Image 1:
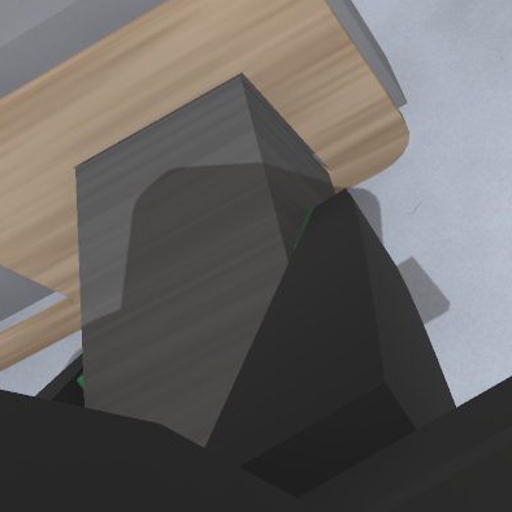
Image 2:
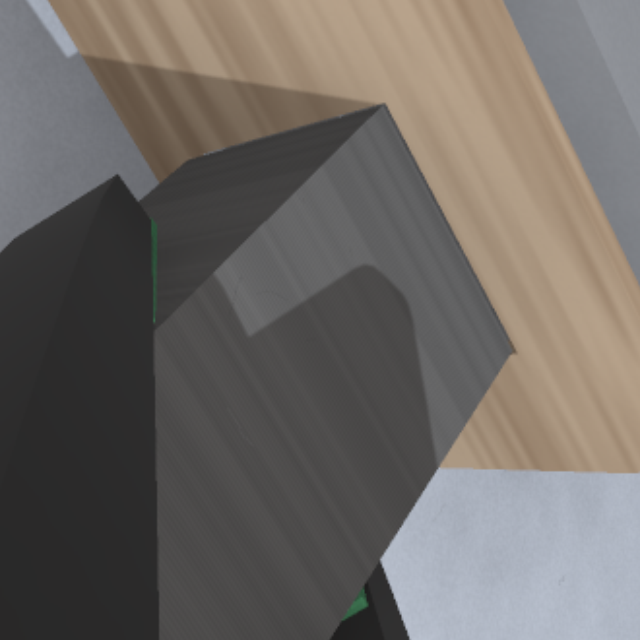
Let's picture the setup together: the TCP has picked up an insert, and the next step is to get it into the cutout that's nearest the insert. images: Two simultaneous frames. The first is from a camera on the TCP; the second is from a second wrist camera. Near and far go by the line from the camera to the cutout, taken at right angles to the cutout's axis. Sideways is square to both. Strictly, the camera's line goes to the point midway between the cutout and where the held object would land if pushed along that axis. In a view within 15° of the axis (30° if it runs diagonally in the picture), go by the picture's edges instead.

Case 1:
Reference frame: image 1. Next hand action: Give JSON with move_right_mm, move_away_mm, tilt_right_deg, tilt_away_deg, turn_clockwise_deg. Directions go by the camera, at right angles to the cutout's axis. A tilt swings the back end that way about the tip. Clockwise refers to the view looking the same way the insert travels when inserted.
{"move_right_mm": 0.2, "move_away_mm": -0.1, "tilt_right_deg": 0, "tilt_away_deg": 0, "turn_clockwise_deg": 0}

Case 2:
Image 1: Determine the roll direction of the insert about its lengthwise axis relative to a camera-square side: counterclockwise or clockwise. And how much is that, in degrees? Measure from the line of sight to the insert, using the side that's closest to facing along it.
counterclockwise, 27 deg

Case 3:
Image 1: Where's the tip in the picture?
(212, 171)

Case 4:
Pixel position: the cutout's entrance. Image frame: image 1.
(213, 169)

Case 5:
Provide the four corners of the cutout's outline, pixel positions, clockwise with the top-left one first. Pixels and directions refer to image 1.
(73, 167), (242, 72), (332, 172), (190, 247)

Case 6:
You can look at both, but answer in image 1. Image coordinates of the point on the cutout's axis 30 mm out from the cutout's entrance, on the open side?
(236, 286)

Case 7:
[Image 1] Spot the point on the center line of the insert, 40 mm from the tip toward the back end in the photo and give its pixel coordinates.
(244, 334)

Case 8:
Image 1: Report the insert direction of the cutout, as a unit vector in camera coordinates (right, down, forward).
[-0.29, -0.73, 0.62]

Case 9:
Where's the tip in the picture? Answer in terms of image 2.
(341, 250)

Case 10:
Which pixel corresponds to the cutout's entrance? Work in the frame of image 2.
(342, 251)

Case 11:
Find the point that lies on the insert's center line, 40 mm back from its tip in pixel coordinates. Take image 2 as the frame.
(168, 444)

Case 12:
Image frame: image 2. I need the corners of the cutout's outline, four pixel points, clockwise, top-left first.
(185, 158), (385, 102), (518, 354), (310, 366)

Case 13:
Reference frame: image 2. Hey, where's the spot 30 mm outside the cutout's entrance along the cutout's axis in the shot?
(219, 389)

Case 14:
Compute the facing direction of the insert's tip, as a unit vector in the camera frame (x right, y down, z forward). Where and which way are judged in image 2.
[0.53, -0.52, 0.67]

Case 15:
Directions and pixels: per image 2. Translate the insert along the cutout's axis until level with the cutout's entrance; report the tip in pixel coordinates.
(342, 249)

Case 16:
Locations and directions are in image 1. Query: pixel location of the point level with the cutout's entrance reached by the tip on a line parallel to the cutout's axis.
(212, 170)
